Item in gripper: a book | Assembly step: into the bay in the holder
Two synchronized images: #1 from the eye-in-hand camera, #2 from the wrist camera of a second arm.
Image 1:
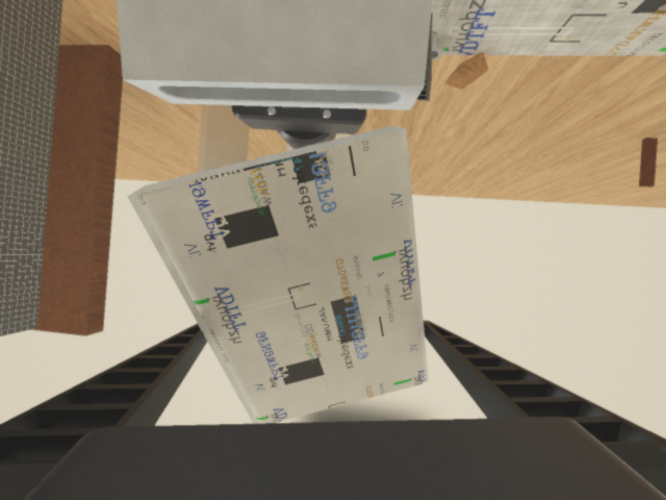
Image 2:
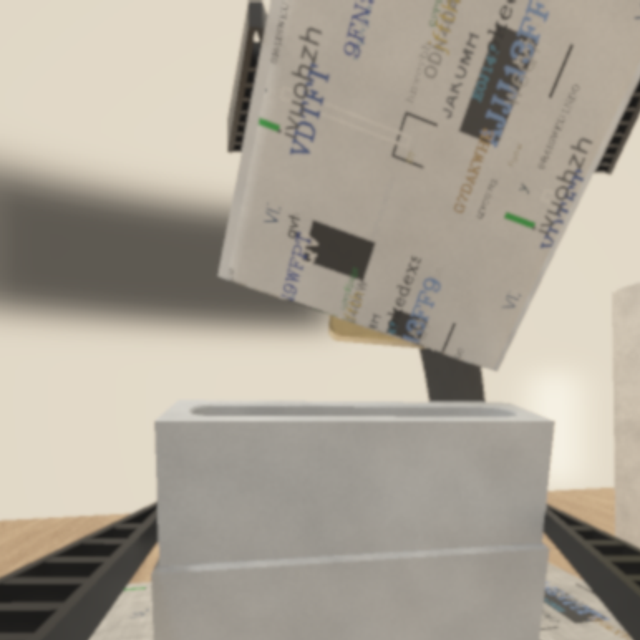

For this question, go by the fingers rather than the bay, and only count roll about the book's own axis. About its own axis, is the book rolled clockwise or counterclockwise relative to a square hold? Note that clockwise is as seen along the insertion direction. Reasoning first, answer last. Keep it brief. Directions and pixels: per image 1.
Across its leading end, its midline runs from (138, 190) to (401, 126)
Square in the fingers, that would run from (142, 187) to (403, 127)
So it's rolled about 4° clockwise
Final answer: clockwise

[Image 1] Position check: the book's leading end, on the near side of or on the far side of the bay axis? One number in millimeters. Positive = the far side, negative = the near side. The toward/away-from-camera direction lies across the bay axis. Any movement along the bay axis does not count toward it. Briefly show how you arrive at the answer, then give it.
Image 1: leading end at (271, 158), bay at (278, 96)
Image 2: leading end at (365, 320), bay at (363, 410)
Let g be the gap along the axis, d the offset away from image 1's camera, and s the offset to the right in image 1
s ≈ -2.4 mm
In image 1 it looks 17.7 mm out along the axis: 0.96 g + 0.27 d = 17.7
In image 2 it looks 27.1 mm out along the axis: 0.98 g - 0.19 d - 0.02 s = 27.1
Solving: g = 23.9 mm, d = -19.3 mm
Final answer: -19.3

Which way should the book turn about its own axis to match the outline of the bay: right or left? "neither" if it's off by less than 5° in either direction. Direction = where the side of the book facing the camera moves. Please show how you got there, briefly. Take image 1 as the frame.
Across its leading end, its midline runs from (138, 190) to (401, 126)
Matched to the bay, that would run from (151, 182) to (407, 129)
So it's rolled about 11° right
Final answer: left

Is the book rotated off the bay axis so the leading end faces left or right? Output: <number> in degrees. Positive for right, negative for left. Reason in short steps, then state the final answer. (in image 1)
Leading end at (271, 158)
50 mm back along its center line: (309, 286)
If it were straight, that would be at (269, 307)
The difference has a component of 40.8 px right
At about 2.73 px/mm, that's 40.8 / 2.73 = 14.9 mm
Its back end leans asin(14.9 / 50) = 17° that way, so its leading end points left
Final answer: -17

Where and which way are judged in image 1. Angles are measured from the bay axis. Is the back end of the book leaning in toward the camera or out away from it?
away

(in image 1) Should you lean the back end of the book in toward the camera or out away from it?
toward
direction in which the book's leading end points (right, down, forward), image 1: [-0.20, -0.86, -0.47]
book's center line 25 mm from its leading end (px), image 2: (393, 238)
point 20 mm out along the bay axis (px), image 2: (366, 335)
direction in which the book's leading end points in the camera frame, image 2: [-0.32, 0.85, 0.41]
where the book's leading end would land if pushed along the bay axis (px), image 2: (362, 397)
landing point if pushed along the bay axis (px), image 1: (271, 76)
